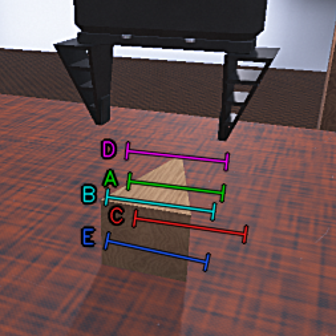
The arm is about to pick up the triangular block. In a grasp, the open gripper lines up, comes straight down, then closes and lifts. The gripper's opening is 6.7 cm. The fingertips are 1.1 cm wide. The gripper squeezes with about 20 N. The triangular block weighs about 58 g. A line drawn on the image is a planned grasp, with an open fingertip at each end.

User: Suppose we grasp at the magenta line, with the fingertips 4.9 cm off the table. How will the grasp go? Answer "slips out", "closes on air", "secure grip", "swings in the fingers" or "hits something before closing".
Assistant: closes on air
